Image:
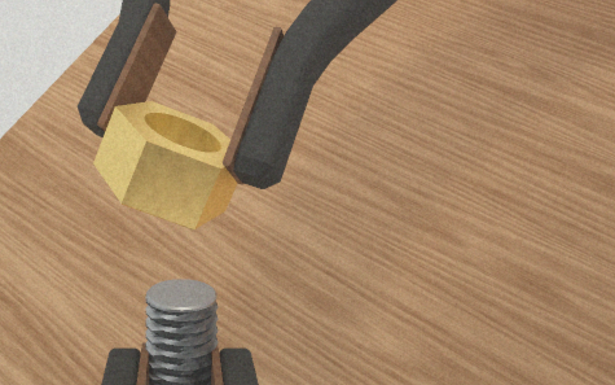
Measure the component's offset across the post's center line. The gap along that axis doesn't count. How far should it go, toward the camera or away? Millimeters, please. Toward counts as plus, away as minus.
-2.5 mm
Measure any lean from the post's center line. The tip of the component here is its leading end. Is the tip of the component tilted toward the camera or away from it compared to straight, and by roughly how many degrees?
Away from the camera, 10.9°
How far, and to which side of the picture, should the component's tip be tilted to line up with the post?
21.3° to the right
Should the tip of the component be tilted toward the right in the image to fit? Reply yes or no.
yes
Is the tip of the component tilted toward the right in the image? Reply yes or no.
no
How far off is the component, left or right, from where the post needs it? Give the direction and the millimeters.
3.5 mm left
